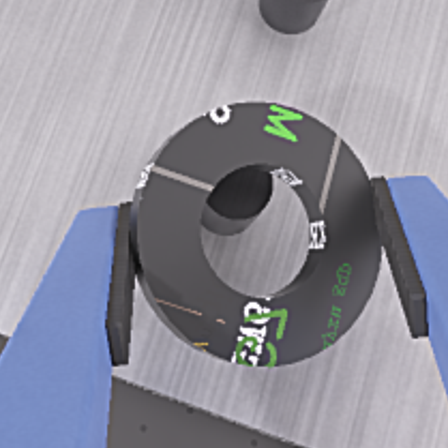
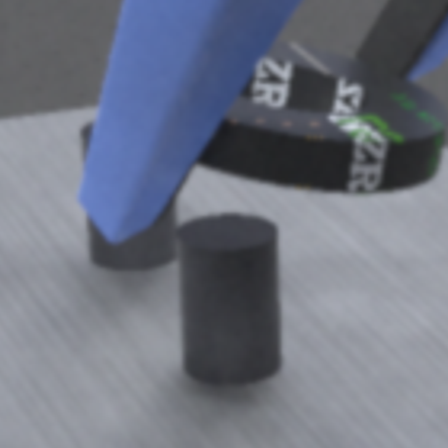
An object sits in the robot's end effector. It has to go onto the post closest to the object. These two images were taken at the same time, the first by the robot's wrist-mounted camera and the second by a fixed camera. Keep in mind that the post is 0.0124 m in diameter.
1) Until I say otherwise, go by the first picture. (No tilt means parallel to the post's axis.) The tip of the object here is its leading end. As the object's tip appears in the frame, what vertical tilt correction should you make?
Tip tilted down

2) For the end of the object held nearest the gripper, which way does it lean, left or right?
right

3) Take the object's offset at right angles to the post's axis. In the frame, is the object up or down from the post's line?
It's down from the line in the frame.

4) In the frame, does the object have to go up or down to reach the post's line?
It has to go up in the frame.
